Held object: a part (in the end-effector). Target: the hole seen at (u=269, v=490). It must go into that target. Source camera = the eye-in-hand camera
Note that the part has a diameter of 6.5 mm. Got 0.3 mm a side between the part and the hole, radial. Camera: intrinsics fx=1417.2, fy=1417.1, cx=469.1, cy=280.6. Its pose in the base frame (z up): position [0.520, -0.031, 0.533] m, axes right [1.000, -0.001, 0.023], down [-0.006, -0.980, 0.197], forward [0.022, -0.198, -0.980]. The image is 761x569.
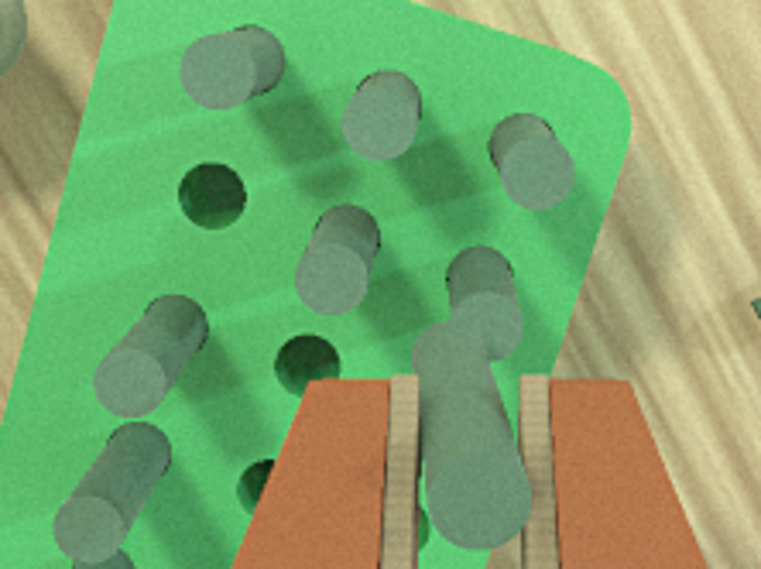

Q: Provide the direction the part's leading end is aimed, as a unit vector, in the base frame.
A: [-0.05, 0.00, -1.00]
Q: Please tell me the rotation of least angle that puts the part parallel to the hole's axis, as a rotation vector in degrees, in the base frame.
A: [0, -3, 0]
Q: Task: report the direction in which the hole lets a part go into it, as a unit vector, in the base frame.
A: [0.00, 0.00, -1.00]
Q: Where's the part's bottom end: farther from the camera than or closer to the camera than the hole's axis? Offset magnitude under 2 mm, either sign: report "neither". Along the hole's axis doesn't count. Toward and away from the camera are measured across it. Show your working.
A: Leading end at [448, 357], hole at [269, 490]
Gap along the axis ≈ 26.7 mm
Pushed straight in, it lands at [446, 294]
Its miss has a component of 226.7 px closer to the camera
Scale that way ≈ 9.04 px/mm
Offset = 226.7 / 9.04 = 25.1 mm
Answer: Closer
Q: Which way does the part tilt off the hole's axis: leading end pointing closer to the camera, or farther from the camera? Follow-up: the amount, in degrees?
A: 1° farther
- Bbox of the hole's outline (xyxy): [237, 459, 302, 521]
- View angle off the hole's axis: 21°
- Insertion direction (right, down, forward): [-0.02, -0.20, 0.98]
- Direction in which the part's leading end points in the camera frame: [-0.07, -0.20, 0.98]
